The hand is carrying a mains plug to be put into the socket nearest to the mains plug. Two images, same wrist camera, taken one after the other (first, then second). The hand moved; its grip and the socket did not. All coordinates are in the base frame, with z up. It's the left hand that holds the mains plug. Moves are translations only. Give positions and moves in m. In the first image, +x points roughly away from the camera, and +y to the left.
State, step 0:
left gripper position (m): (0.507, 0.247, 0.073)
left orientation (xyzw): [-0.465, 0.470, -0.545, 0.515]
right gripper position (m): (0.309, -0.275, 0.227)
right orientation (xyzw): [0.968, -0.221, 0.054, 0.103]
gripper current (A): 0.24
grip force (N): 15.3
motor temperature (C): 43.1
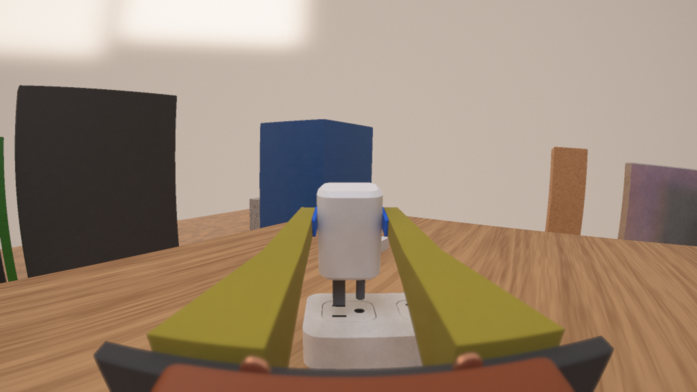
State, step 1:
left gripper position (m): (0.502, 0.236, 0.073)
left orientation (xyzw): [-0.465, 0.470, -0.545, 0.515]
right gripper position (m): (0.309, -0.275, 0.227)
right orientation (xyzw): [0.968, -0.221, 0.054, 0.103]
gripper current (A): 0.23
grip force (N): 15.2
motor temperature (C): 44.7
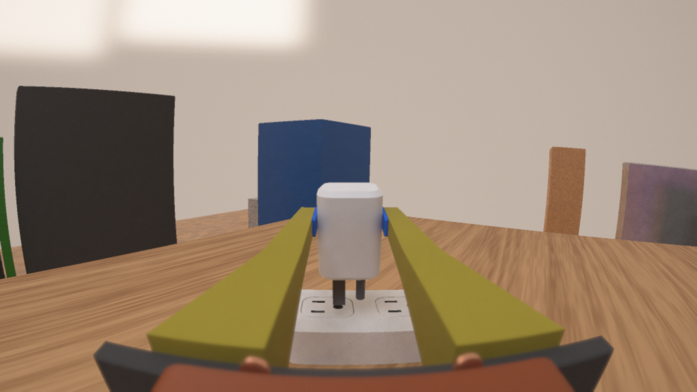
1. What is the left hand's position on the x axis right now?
0.502

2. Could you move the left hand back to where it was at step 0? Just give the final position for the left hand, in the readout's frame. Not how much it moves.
(0.507, 0.247, 0.073)
